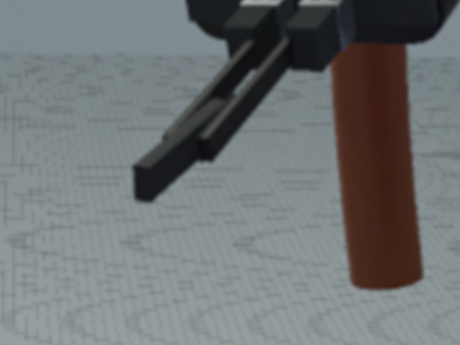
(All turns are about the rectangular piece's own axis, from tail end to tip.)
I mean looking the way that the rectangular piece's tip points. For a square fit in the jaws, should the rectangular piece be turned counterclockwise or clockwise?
clockwise

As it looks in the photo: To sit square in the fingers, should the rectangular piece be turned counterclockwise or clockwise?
counterclockwise

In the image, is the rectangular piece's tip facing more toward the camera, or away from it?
toward
